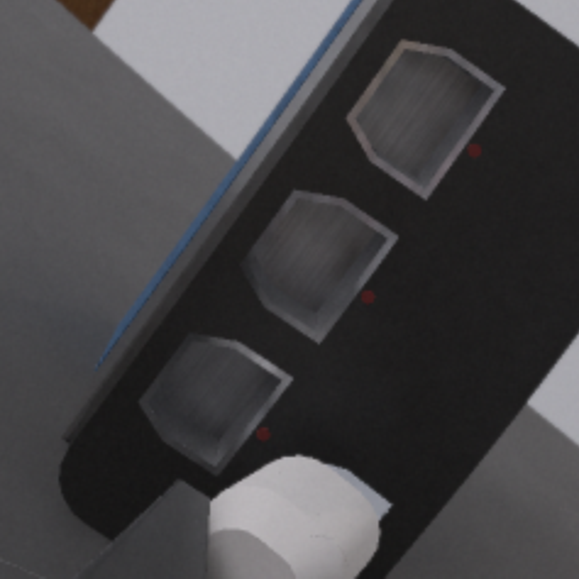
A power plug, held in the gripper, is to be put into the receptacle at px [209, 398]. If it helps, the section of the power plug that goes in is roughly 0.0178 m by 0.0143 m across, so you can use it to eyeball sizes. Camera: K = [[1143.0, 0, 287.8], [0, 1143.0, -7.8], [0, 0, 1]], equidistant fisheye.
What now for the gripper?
Swing the power plug's rear end 18° to the right and 10° further from the camera, pivoting on its leading end. Move the power plug 17.8 mm to the left and 15.3 mm nearer to the camera. Then slide it straight in.
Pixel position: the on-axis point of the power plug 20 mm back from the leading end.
[279, 553]
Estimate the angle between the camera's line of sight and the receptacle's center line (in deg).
20°
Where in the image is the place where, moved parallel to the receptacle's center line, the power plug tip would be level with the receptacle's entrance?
[318, 492]
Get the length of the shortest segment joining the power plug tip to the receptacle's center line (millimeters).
23.5 mm
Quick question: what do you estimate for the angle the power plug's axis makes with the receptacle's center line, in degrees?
20°
